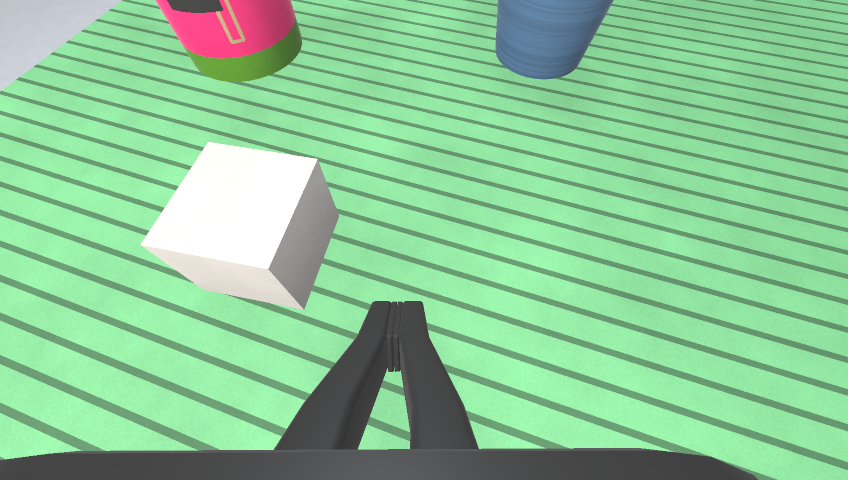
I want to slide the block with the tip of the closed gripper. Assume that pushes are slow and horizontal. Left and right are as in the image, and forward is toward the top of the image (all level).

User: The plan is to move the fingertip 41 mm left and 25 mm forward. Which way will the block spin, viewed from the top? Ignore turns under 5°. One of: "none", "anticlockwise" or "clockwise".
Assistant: none
